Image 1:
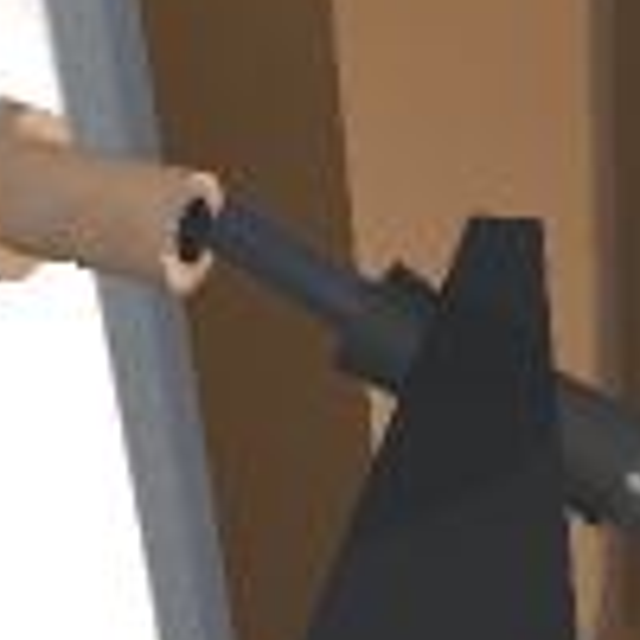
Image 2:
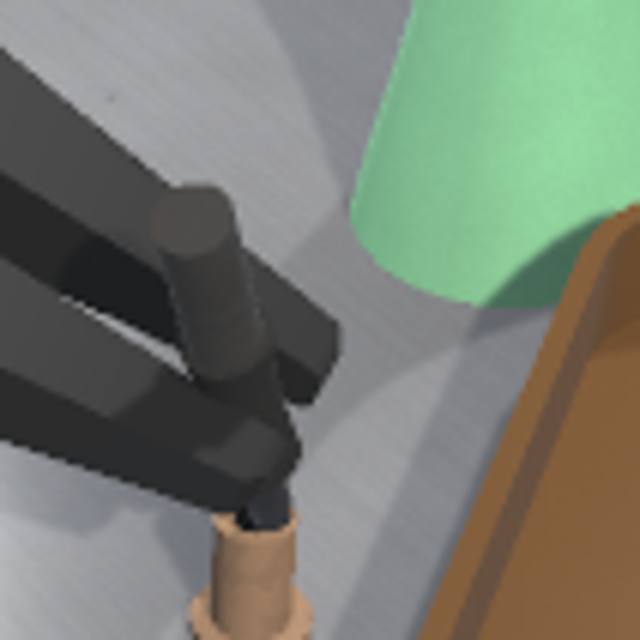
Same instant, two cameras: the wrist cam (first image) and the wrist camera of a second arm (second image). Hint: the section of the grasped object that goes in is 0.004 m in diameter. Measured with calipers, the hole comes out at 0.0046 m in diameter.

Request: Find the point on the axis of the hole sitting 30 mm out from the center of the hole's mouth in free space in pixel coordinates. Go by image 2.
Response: (268, 238)

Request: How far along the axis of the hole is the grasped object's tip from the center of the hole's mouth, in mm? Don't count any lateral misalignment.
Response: 0.9 mm

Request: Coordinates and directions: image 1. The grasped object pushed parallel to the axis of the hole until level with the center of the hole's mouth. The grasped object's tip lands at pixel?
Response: (205, 218)

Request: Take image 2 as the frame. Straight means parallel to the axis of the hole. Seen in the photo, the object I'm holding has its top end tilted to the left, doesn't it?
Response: Yes

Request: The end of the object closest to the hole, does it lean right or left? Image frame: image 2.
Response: It leans right.

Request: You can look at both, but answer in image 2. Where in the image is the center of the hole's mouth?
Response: (255, 516)

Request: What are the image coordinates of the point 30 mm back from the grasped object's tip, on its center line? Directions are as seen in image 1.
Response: (618, 470)

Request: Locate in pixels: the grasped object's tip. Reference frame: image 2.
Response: (272, 512)

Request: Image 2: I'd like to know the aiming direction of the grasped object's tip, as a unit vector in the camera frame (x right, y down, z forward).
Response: [0.22, 0.33, 0.92]

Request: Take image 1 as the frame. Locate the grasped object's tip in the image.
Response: (218, 221)

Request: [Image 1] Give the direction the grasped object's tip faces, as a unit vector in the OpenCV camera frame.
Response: [-0.85, -0.52, 0.10]

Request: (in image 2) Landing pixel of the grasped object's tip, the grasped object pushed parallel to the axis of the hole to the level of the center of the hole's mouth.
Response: (272, 520)

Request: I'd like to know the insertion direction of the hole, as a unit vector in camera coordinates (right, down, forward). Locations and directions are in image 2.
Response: [0.04, 0.66, 0.75]

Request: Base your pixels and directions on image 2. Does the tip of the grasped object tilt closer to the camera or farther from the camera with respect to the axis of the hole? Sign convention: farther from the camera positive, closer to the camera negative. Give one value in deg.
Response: 22

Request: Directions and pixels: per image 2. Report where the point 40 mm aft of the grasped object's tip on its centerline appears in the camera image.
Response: (206, 271)

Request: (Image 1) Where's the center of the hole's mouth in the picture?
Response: (193, 231)

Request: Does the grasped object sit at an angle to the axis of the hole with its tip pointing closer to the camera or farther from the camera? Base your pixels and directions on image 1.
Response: closer

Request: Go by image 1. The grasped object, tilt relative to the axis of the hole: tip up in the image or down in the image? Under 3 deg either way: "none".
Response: up

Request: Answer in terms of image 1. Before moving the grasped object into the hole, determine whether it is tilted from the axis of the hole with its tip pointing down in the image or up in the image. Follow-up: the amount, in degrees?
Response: up, 19 deg
